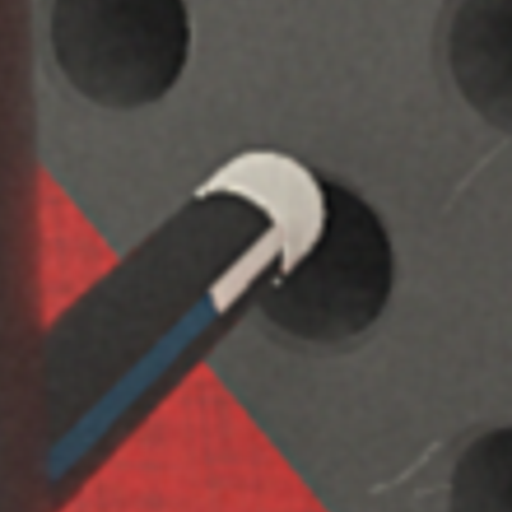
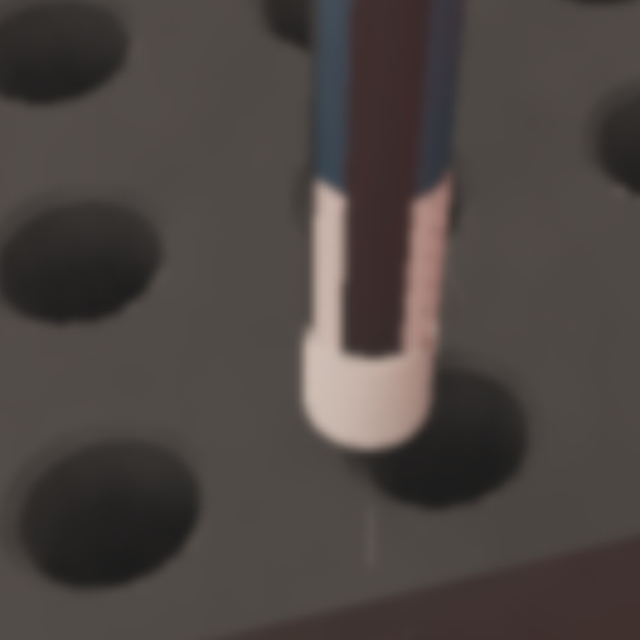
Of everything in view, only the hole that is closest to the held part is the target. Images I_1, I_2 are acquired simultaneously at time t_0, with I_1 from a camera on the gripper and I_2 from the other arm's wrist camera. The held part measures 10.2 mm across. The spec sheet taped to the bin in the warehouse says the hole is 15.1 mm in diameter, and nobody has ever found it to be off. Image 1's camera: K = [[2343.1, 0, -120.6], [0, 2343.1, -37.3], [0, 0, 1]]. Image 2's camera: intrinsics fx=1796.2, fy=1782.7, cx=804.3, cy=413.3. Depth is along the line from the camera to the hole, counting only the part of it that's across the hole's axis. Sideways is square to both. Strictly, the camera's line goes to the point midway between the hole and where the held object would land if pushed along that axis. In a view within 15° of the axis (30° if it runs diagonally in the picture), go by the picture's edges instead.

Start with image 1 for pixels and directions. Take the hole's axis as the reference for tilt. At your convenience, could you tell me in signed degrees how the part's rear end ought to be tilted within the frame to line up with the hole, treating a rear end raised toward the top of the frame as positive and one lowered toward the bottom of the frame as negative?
+9.6°
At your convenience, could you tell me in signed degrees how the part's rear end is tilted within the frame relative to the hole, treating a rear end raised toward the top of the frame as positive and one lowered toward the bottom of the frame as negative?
-9.6°
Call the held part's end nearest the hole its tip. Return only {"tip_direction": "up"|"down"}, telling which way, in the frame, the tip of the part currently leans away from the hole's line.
{"tip_direction": "up"}
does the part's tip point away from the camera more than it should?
yes
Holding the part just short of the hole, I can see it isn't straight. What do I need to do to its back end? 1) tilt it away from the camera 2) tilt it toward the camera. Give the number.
1
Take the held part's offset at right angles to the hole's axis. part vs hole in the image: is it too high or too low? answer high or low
high
